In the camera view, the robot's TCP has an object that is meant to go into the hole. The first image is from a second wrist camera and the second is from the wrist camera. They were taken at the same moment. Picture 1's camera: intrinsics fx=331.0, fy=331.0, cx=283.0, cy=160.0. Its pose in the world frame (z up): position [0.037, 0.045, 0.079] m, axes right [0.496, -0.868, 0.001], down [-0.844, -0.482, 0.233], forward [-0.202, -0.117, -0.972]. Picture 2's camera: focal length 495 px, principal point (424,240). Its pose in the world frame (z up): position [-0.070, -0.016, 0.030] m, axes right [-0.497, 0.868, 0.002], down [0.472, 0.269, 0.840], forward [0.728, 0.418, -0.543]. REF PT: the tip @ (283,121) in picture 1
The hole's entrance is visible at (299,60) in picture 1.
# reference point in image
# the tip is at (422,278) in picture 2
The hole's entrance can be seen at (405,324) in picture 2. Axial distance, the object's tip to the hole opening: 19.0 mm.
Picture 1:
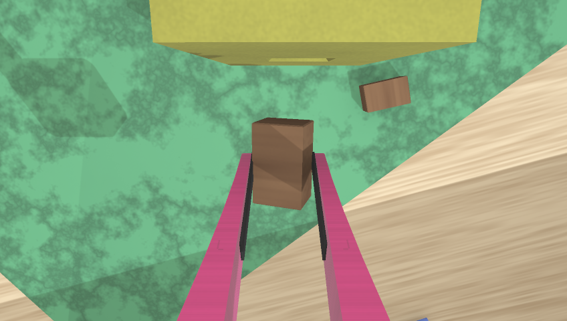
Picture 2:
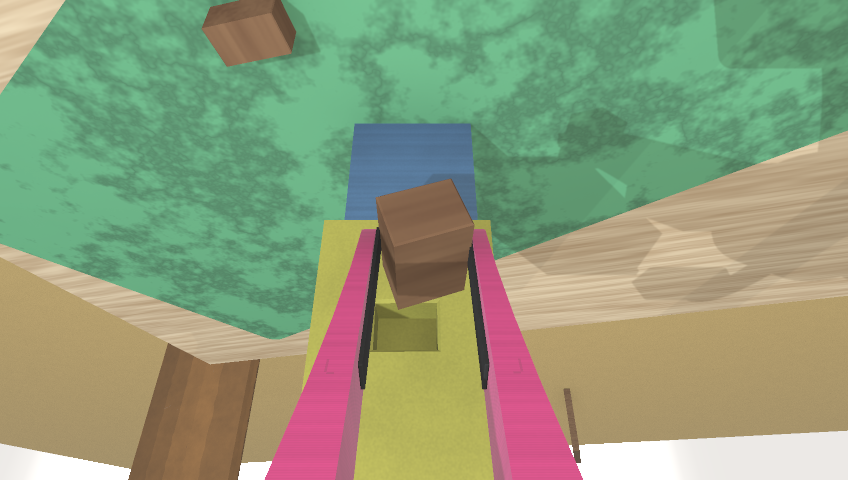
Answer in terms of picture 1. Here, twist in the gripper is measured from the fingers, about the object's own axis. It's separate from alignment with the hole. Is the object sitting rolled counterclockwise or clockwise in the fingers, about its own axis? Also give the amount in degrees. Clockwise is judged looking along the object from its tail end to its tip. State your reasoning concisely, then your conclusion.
Across its tip, its midline runs from (259,119) to (308,122)
Square in the fingers, that would run from (257,120) to (309,121)
So it's rolled about 19° counterclockwise
Answer: Counterclockwise, 19°
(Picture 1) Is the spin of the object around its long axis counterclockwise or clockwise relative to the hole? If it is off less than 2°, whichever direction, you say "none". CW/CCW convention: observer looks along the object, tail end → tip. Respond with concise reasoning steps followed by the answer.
Across its tip, its midline runs from (259,119) to (308,122)
Matched to the hole, that would run from (257,120) to (309,121)
So it's rolled about 19° counterclockwise
Answer: Counterclockwise
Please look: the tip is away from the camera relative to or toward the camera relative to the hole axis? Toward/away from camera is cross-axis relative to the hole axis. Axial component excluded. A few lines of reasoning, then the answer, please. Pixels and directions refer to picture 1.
Picture 1: tip at (283,121), hole at (299,60)
Picture 2: tip at (422,278), hole at (405,324)
Let g be the gap along the axis, d the offset away from picture 1's camera, and s the offset to the right in picture 1
s ≈ -4.9 mm
In picture 1 it looks 19.2 mm out along the axis: 1.0 g + 0.06 d = 19.2
In picture 2 it looks 11.1 mm out along the axis: 0.4 g + 0.92 d + 0.06 s = 11.1
Solving: g = 19.0 mm, d = 4.1 mm
Answer: Away
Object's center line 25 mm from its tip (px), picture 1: (282,192)
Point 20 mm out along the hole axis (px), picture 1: (298,125)
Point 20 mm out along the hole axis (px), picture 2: (403,292)
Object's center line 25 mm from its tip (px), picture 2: (424,217)
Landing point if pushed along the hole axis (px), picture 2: (422,310)
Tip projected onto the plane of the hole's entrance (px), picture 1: (283,60)
